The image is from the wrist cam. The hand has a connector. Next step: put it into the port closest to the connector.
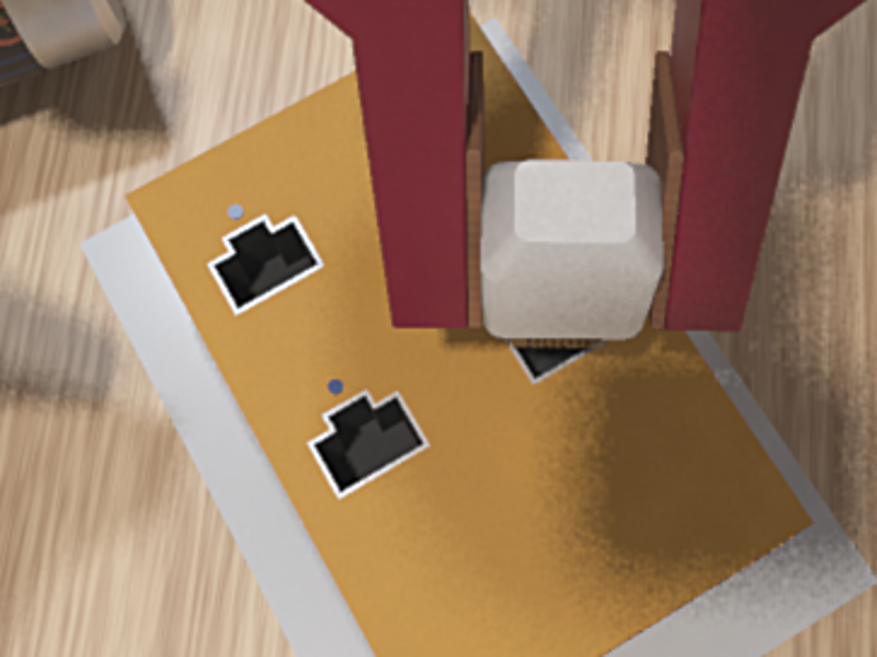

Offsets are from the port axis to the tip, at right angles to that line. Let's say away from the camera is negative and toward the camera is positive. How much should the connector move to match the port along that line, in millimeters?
-1.6 mm
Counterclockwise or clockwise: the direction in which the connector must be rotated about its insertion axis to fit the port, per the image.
counterclockwise
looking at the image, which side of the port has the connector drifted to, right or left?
left
